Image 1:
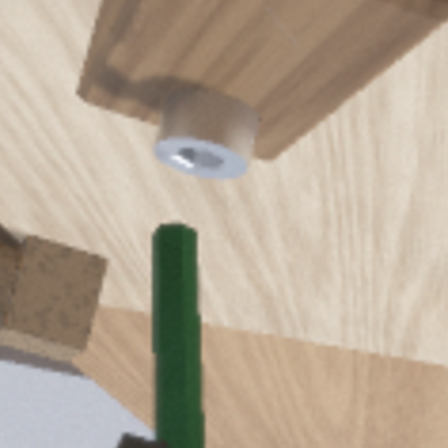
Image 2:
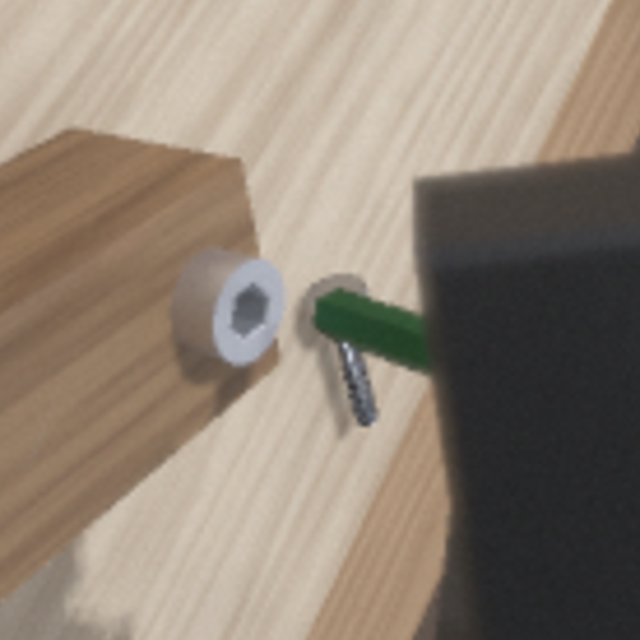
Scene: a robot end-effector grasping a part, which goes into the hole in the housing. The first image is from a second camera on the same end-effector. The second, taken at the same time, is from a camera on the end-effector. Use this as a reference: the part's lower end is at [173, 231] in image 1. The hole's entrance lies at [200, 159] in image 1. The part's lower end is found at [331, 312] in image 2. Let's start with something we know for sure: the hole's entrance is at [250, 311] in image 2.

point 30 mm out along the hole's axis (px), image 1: [150, 369]
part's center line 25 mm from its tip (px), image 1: [178, 400]
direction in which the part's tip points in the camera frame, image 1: [0.01, -0.89, 0.46]
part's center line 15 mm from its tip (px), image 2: [404, 337]
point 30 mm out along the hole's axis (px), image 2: [451, 365]
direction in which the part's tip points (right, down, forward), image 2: [-0.63, -0.06, 0.77]
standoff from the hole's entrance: 10 mm
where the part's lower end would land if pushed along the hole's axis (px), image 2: [271, 297]
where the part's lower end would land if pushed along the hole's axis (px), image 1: [189, 167]
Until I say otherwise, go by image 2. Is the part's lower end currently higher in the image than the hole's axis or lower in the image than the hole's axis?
higher
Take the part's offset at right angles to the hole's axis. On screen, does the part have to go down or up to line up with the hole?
Down
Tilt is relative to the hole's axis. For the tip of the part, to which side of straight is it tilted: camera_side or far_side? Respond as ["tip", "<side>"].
["tip", "far_side"]
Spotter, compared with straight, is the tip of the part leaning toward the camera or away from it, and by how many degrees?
Away from the camera, 19°
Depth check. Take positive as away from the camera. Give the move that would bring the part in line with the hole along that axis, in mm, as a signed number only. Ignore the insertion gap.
-3
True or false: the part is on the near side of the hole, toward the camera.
False
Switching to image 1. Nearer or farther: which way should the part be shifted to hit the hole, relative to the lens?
Nearer
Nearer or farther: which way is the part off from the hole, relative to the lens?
Farther
